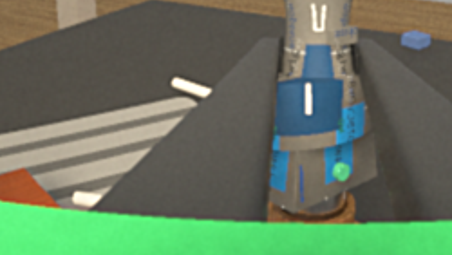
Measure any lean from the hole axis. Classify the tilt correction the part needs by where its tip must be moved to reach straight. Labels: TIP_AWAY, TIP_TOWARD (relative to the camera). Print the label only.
TIP_AWAY
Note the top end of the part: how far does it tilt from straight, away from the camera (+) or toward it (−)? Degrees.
7°
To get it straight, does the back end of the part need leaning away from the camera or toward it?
Toward the camera
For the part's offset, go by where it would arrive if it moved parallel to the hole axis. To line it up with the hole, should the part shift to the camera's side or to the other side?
the other side
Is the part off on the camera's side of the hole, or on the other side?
the camera's side
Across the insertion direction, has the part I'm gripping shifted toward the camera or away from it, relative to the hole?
It has shifted toward the camera.
